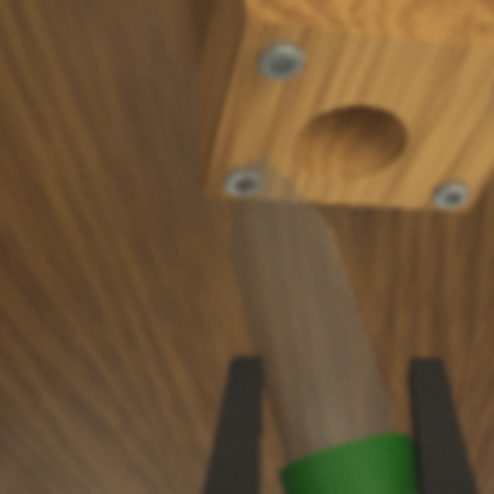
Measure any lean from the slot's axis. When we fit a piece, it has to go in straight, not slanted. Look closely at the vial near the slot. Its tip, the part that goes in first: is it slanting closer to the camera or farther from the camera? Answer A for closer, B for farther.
A
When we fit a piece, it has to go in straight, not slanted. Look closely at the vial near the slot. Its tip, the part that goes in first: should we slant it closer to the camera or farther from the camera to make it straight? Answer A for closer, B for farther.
B
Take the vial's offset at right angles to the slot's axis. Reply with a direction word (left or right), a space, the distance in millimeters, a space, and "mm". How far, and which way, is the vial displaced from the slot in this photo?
left 13.6 mm
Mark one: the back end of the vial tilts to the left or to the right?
right
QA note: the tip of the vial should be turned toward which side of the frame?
Right
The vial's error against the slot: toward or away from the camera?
Toward
